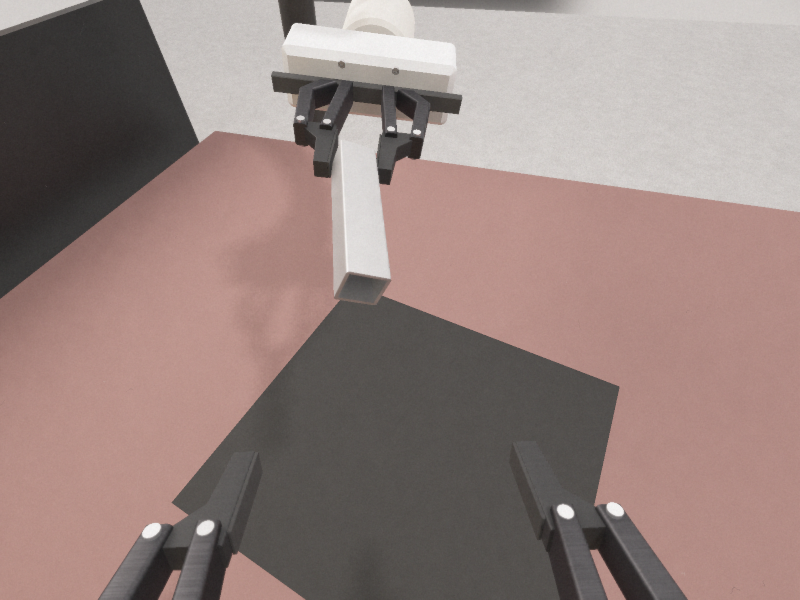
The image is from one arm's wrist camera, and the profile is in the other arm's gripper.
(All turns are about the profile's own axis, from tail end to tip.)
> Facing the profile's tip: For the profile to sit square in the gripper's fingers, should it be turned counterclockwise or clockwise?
Counterclockwise
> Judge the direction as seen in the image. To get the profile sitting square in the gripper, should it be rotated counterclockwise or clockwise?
Counterclockwise
